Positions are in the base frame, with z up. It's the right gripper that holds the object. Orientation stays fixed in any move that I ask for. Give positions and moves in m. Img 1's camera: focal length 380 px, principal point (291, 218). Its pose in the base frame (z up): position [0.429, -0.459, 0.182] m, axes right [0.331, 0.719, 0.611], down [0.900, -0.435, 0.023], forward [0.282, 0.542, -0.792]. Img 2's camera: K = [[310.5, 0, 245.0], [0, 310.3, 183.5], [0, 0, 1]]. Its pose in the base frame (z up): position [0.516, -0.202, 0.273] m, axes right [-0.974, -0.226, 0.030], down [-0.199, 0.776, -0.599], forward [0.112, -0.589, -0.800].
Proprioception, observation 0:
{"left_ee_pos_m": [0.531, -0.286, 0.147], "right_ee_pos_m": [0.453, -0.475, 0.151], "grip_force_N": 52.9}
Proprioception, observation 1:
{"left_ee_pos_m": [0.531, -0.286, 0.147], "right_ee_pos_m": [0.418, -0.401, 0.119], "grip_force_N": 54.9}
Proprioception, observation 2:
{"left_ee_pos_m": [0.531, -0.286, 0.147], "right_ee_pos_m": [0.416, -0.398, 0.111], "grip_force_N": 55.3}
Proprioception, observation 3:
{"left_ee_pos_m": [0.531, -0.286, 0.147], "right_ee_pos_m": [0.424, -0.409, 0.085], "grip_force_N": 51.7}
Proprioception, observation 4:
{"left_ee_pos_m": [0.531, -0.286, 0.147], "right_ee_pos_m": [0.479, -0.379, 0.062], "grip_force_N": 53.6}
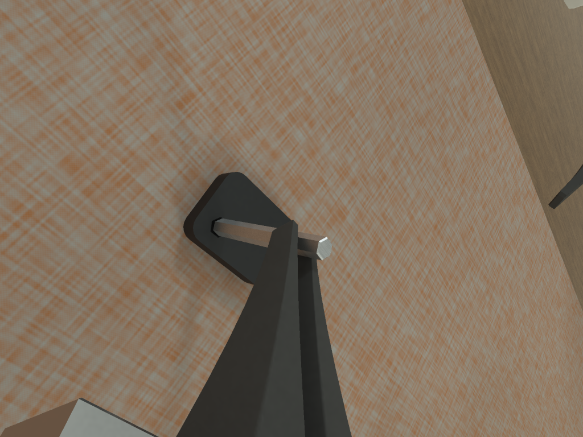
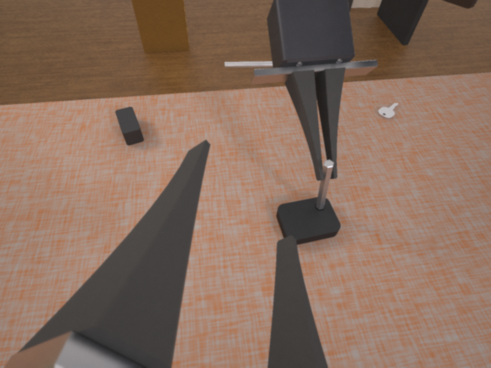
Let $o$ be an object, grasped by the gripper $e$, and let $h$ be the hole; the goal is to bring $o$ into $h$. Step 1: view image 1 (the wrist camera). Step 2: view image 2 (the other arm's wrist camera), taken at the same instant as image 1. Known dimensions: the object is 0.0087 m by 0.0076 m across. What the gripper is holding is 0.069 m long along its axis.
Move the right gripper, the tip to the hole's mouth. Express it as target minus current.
[0.000, 0.000, -0.001]
